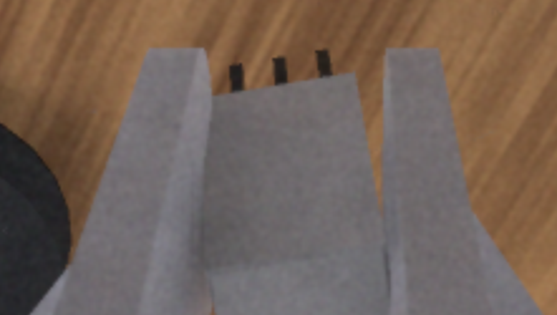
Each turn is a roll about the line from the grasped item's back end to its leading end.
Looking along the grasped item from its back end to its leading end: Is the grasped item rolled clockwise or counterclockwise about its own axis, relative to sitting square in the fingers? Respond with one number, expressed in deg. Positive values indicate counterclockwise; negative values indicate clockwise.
+9

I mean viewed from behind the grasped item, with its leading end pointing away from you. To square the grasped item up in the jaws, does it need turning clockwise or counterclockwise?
clockwise
